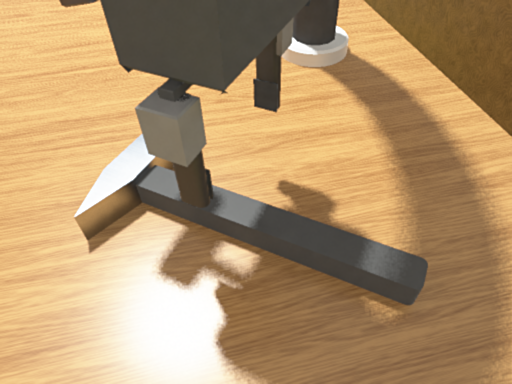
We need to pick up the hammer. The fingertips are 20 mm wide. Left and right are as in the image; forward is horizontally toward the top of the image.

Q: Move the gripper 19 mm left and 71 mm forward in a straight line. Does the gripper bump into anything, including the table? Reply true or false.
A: false
